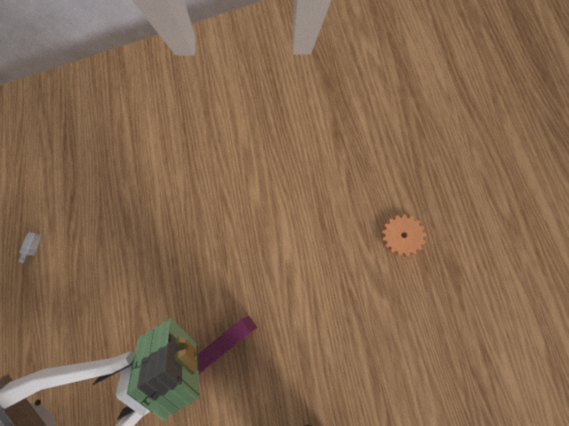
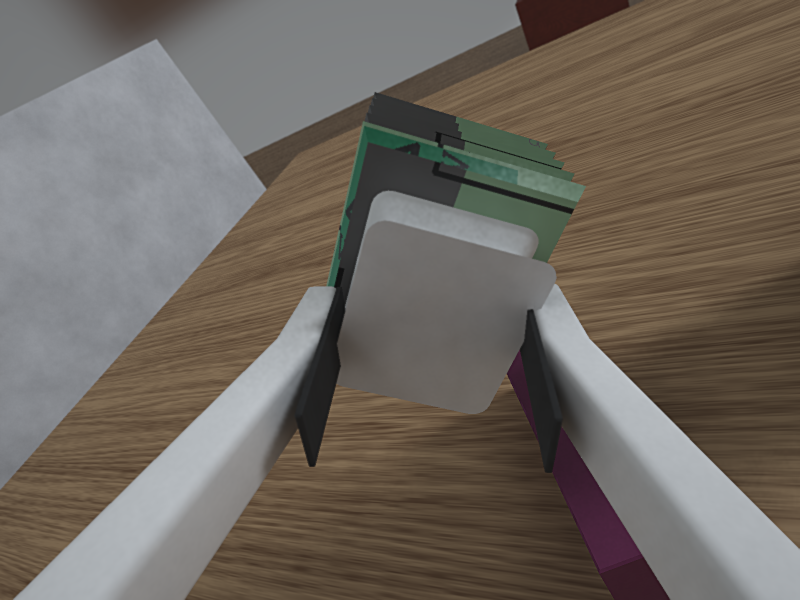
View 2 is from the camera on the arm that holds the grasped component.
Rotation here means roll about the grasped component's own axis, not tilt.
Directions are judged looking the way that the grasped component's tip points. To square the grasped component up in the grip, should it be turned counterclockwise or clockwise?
counterclockwise
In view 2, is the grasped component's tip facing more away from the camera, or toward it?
away
